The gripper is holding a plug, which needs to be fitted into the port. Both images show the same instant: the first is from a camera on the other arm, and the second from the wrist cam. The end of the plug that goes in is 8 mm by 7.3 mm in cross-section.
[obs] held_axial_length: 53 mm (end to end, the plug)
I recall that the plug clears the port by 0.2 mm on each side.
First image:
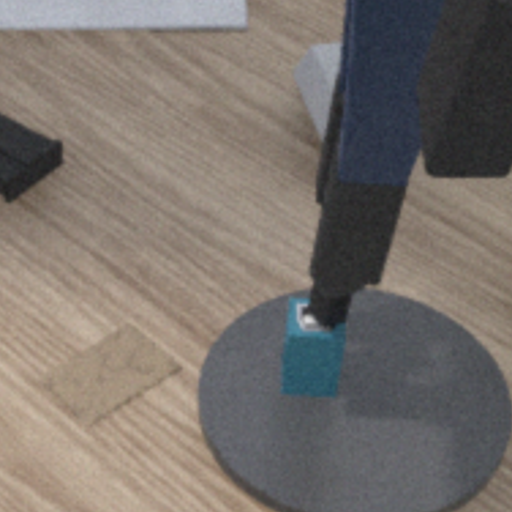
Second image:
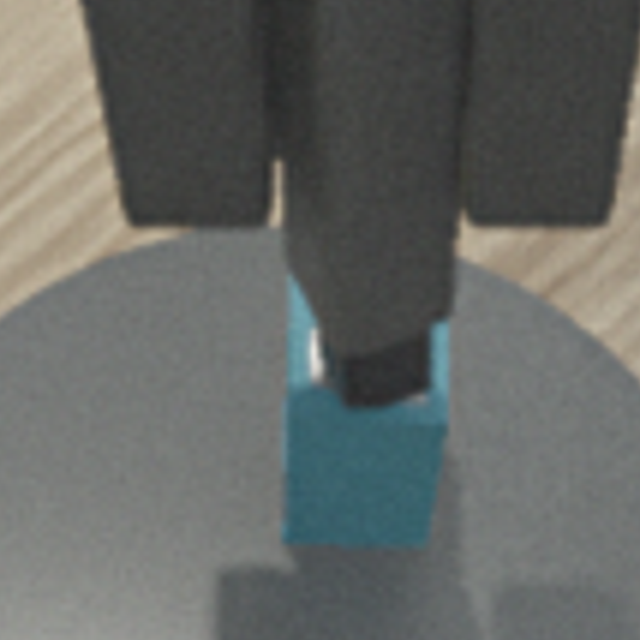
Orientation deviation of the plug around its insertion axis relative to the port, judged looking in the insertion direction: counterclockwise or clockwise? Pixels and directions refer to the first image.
counterclockwise
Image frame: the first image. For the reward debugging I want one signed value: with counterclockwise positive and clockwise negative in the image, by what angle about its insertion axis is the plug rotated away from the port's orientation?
25°
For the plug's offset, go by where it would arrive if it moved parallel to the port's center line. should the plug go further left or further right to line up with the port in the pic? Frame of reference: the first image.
further left
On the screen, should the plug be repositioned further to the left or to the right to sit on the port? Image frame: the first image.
It should be repositioned further to the left.
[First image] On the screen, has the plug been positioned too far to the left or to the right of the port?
It has been positioned too far to the right.
